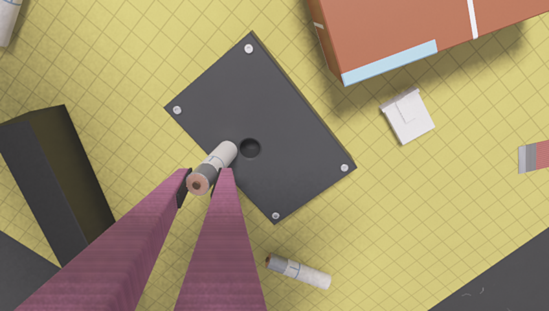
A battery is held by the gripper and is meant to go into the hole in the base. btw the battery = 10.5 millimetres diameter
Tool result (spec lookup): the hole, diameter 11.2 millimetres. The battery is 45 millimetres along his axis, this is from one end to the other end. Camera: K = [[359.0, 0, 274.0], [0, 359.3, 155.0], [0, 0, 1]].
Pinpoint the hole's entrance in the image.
(249, 149)
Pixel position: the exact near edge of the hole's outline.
(252, 139)
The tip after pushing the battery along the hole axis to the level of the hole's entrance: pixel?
(228, 149)
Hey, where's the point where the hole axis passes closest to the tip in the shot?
(249, 150)
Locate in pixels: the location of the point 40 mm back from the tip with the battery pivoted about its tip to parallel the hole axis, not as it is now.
(216, 184)
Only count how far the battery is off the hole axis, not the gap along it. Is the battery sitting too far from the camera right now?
Yes
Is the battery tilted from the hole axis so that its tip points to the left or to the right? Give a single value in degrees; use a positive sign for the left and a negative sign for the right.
-10
